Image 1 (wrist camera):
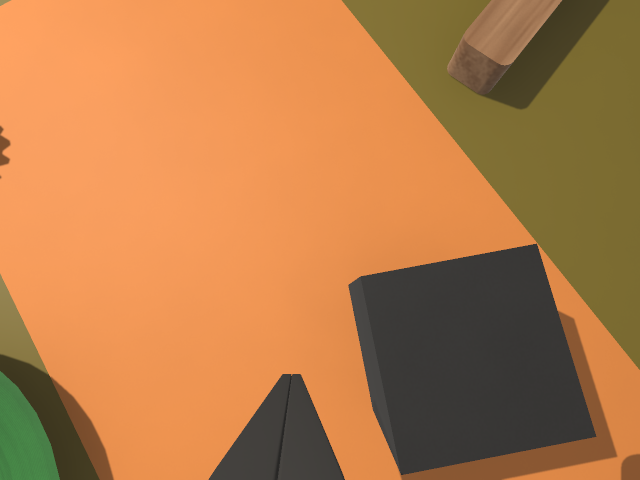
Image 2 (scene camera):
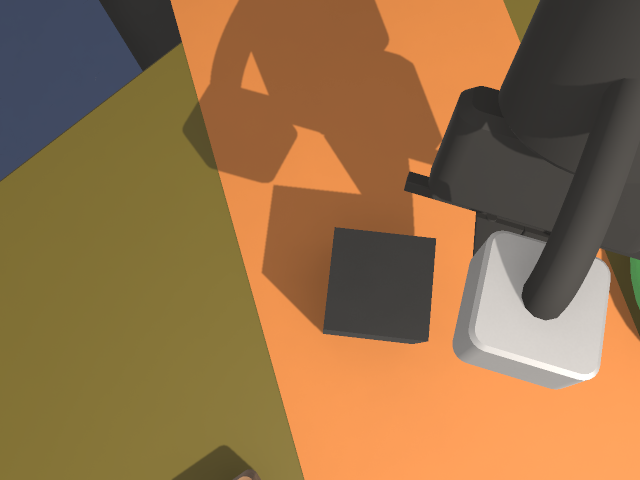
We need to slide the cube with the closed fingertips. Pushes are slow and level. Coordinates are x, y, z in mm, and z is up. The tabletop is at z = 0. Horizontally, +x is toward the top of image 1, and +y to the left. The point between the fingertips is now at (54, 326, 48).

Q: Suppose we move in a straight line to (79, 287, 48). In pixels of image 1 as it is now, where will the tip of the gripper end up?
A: (418, 299)

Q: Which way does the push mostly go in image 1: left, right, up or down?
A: right

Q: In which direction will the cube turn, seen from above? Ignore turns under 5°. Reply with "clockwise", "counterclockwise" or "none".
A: clockwise

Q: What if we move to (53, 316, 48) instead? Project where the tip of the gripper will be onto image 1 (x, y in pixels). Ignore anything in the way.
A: (323, 386)

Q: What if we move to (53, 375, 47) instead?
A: (132, 384)

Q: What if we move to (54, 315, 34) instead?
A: (328, 372)

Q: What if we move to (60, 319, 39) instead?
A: (316, 359)
